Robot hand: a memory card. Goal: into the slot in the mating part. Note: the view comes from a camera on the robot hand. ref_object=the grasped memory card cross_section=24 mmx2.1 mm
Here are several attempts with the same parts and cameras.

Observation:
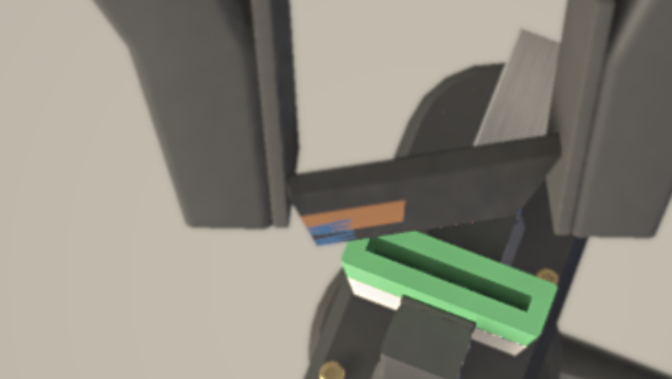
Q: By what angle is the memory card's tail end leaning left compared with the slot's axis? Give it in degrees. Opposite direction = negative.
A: -1

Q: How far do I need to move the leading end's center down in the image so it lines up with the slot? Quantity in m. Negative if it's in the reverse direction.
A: 0.0025

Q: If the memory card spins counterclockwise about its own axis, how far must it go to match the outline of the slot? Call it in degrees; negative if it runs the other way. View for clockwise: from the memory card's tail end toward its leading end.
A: -31

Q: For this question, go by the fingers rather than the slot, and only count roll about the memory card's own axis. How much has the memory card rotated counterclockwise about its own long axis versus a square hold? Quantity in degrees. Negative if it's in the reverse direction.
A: 10

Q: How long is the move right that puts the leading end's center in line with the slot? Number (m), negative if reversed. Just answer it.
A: 0.0046

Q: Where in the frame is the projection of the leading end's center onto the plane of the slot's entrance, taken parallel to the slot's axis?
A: (415, 255)

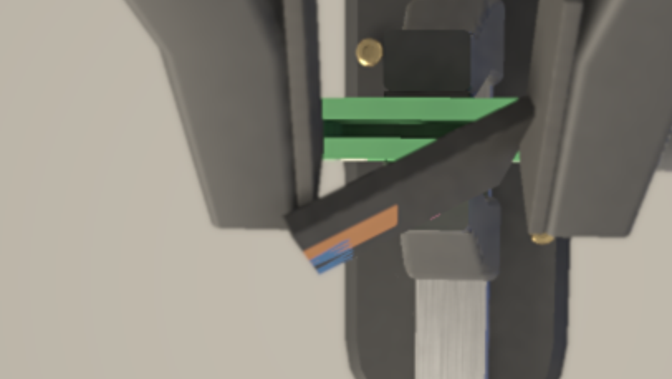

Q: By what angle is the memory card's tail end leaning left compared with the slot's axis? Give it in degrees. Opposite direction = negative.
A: -8

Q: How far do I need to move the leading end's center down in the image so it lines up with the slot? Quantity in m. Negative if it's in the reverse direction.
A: -0.0113

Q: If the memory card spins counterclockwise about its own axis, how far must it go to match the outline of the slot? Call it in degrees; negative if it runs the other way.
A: -28

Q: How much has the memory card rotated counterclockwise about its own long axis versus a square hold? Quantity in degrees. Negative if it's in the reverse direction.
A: 28

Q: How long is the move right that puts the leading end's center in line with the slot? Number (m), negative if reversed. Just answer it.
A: 0.0001

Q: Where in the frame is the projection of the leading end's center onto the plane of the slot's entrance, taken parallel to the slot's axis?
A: (415, 217)

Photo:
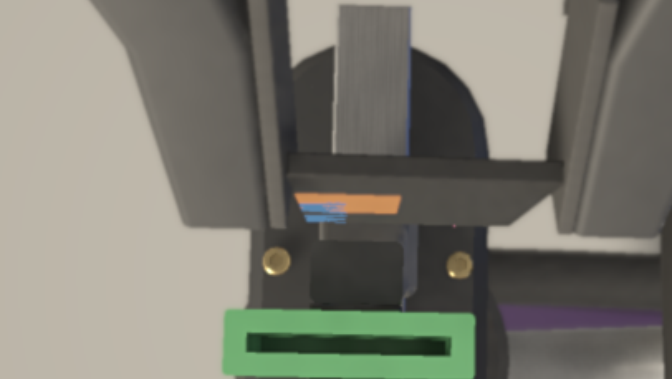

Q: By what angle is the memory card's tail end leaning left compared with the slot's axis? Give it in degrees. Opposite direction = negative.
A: -2

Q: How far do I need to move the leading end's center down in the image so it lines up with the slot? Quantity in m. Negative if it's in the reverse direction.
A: 0.0153

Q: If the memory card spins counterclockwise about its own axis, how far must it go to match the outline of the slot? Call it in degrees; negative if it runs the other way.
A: 0

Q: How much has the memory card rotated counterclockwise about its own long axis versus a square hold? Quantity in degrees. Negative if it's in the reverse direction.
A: 0

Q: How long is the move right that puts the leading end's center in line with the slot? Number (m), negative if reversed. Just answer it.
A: -0.0070

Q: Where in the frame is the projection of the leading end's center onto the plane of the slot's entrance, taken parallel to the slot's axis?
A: (408, 217)

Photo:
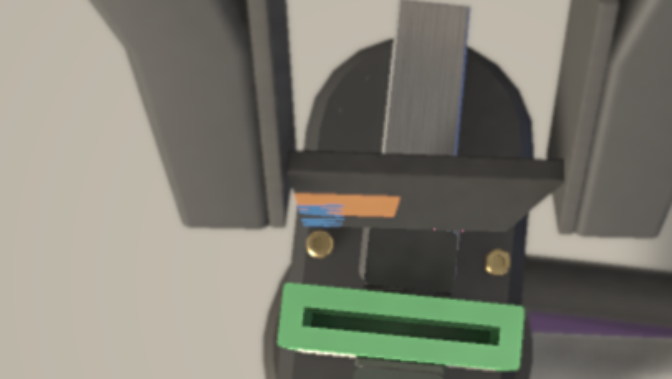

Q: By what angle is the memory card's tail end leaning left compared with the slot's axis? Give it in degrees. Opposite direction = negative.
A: -3

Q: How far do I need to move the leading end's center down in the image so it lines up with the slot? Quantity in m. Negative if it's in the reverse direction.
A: 0.0124

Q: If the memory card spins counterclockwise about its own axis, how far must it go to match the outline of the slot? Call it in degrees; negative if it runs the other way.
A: -5

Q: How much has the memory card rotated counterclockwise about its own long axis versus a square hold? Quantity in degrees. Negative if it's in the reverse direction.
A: 0

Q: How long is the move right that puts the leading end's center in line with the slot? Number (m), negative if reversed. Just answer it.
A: -0.0004

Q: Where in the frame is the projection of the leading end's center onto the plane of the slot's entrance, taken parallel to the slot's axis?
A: (404, 226)

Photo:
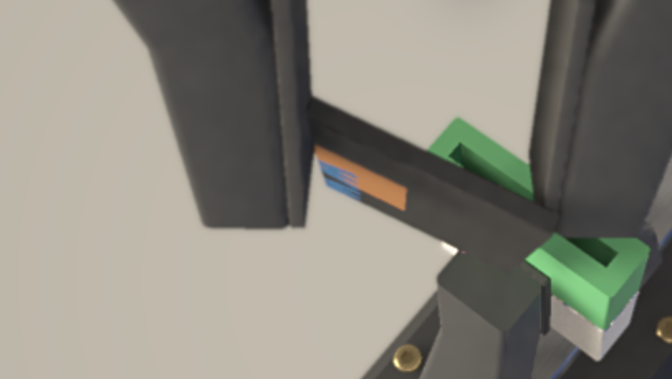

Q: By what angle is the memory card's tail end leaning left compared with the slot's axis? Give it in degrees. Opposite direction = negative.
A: -7

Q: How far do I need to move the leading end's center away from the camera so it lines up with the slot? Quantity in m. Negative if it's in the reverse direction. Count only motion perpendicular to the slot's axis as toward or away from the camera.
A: 0.0013

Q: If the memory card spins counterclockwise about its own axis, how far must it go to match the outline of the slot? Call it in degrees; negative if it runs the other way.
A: -14

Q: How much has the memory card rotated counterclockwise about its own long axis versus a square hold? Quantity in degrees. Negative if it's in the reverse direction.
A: -25

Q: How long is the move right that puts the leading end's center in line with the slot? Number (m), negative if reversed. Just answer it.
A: 0.0134

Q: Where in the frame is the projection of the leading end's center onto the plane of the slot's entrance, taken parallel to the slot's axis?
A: (423, 232)

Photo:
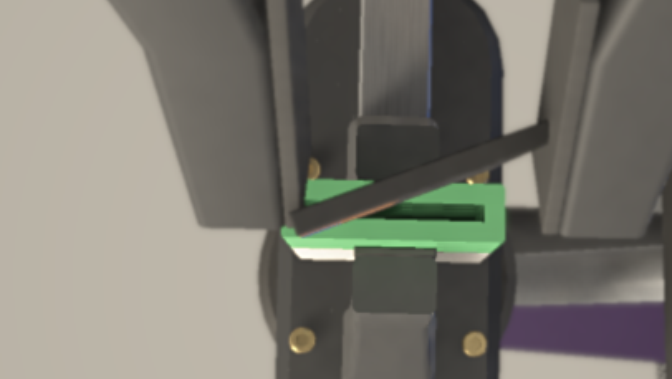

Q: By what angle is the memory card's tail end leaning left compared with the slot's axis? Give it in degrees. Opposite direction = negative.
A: -3

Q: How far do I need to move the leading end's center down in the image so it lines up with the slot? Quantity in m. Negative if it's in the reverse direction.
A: -0.0001

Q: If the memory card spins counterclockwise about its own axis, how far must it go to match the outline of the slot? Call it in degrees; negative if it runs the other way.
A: -22

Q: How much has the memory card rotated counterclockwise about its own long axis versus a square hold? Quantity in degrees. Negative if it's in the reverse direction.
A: 21

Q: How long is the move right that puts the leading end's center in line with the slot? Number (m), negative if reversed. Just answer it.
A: 0.0001

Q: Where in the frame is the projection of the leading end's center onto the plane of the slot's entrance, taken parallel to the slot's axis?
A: (393, 211)

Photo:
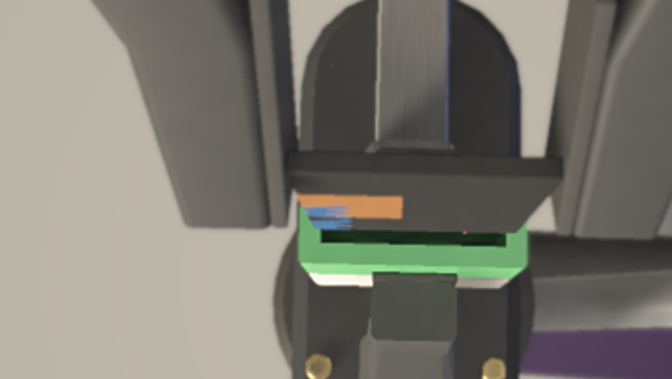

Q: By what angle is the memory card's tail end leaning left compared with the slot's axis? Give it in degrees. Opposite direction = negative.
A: 0

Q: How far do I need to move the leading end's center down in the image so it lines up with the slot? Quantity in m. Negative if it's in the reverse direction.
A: 0.0000

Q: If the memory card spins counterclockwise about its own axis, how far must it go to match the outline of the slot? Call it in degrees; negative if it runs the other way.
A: 0

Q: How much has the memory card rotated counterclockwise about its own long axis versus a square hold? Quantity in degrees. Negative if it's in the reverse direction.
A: 0

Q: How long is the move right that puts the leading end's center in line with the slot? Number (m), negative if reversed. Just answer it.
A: 0.0000

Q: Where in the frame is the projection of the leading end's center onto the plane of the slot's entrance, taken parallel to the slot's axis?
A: (413, 235)
